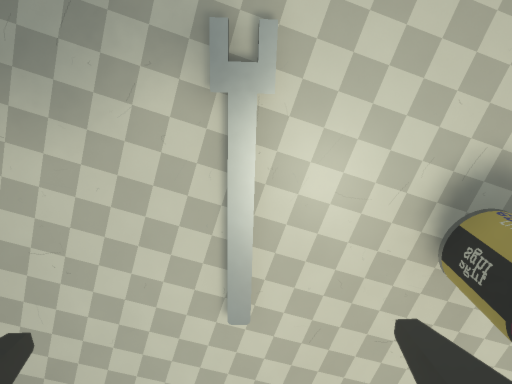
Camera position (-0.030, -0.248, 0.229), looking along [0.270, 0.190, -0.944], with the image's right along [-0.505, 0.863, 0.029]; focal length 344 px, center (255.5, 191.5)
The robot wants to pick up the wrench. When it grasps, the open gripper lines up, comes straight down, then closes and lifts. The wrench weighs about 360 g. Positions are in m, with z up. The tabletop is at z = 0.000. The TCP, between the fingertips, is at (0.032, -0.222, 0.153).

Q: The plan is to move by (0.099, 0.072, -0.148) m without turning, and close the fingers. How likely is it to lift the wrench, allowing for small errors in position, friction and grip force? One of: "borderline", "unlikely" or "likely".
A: unlikely

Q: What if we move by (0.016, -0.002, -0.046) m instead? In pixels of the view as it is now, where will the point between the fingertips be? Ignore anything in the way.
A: (201, 277)

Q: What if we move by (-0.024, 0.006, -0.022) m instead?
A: (274, 236)
